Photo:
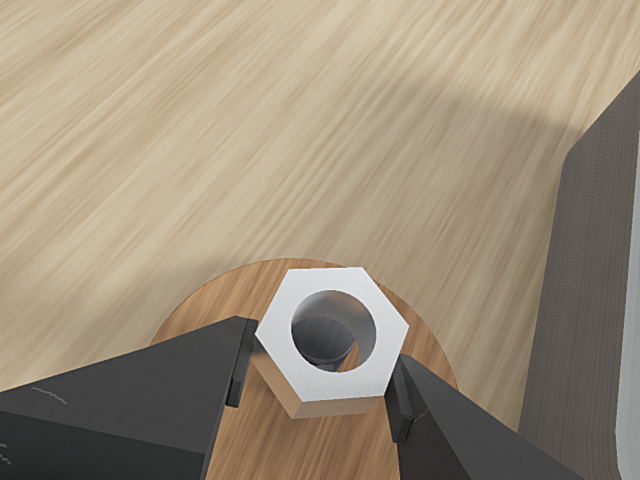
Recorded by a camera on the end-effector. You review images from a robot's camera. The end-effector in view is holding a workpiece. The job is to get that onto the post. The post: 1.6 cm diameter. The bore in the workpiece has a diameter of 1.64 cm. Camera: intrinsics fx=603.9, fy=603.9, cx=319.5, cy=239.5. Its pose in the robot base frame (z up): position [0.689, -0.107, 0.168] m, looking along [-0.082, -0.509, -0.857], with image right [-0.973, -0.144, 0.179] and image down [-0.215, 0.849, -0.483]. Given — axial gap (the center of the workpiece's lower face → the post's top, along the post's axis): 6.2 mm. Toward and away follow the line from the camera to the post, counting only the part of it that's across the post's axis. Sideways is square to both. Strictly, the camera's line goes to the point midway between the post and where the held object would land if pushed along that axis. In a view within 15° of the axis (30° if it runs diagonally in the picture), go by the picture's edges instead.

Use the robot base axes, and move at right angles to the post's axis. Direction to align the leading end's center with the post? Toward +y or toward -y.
-y
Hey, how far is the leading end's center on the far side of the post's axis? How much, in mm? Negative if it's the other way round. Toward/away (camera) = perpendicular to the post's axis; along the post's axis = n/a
-8
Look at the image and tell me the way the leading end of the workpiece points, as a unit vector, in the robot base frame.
[0.00, 0.00, -1.00]
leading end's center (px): [321, 353]
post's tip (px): [323, 328]
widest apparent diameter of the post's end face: 65 px
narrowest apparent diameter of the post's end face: 60 px
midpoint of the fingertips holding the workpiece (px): [320, 346]
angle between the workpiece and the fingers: 47°
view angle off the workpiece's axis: 21°
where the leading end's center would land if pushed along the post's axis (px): [315, 362]
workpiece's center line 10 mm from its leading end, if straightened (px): [330, 336]
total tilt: 0°
